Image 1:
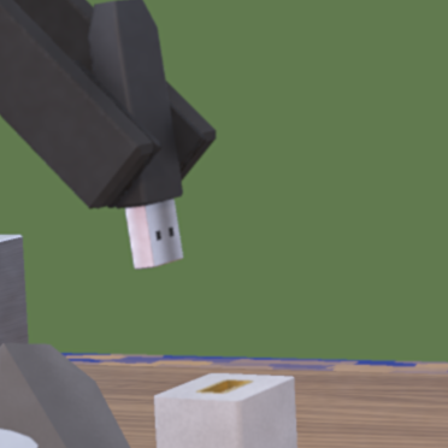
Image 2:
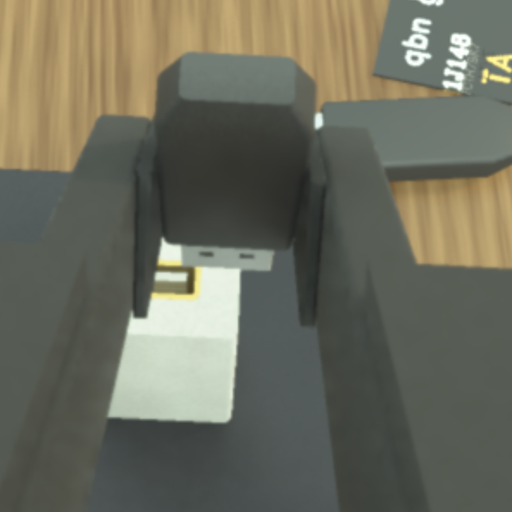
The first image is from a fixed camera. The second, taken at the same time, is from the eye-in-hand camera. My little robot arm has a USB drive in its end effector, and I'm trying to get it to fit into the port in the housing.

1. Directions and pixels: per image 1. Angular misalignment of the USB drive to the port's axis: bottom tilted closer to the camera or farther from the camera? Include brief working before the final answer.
If it were straight, the USB drive would be seen about 83° from end-on
It's seen about 86° from end-on
Its tail end leans 86 - 83 = 3° farther from the camera, so its bottom points closer to the camera
Final answer: Closer

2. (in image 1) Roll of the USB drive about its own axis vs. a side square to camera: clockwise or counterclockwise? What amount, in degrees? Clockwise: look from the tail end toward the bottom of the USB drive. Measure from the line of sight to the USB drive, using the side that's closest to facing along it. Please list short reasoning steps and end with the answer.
Across its bottom, its midline runs from [149, 265] to [169, 263]
Square to the camera, that would run from [147, 265] to [170, 262]
So it's rolled about 29° clockwise
Final answer: 29° clockwise

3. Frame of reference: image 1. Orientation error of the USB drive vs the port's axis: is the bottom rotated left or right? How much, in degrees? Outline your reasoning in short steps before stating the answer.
Bottom at [159, 264]
50 mm back along its center line: [119, 6]
If it were straight, that would be at [146, 3]
The difference has a component of 27.5 px left
At about 5.25 px/mm, that's 27.5 / 5.25 = 5.2 mm
Its tail end leans asin(5.2 / 50) = 6° that way, so its bottom points right
Final answer: 6° right

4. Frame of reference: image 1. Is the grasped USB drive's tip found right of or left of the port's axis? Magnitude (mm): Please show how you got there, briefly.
Bottom at [159, 264], port at [224, 386]
Gap along the axis ≈ 25.6 mm
Pushed straight in, it lands at [165, 395]
Its miss has a component of 59.5 px left
Scale that way ≈ 5.14 px/mm
Offset = 59.5 / 5.14 = 11.6 mm
Final answer: 11.6 mm left

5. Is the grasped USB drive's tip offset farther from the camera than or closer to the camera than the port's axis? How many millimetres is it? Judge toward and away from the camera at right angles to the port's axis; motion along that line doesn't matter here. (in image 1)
6.2 mm closer

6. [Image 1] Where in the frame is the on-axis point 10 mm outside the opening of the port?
[222, 336]

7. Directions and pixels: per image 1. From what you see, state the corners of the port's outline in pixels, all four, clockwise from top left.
[199, 391], [227, 380], [250, 381], [222, 392]

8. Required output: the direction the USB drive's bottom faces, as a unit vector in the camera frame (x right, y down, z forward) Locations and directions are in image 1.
[0.16, 0.99, 0.06]

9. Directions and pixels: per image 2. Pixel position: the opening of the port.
[155, 279]

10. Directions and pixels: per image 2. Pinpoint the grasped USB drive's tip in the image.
[226, 253]

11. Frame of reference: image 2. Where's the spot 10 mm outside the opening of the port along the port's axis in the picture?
[153, 250]

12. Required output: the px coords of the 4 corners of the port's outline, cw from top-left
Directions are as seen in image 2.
[116, 262], [196, 266], [194, 295], [114, 291]

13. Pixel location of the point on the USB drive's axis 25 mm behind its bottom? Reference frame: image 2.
[230, 182]

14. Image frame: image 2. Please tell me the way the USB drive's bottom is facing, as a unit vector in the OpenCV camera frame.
[-0.01, 0.34, 0.94]

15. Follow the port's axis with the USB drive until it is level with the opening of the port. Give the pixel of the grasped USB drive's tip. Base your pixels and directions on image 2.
[222, 326]
